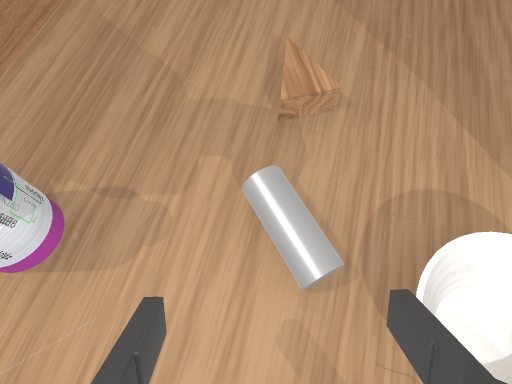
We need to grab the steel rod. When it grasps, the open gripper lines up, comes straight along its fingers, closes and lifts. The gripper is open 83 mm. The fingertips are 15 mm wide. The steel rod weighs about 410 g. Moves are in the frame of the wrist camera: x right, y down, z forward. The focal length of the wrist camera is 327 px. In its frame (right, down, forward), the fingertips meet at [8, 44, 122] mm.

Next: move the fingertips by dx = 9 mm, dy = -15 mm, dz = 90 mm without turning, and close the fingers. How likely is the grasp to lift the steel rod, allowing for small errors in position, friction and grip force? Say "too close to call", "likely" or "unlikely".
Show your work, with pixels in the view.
Open fingertips: [218, 239] and [346, 236]
Their height above the table: 9 mm
Way in: clear.
The fingers overlap it by 33 mm from their tips.
Width at the pads: 39 mm
Once gripped, the pads press on it head-on.
Weight: about 410 g
Center of mass: [290, 225]
The pads can hold that.
Answer: likely
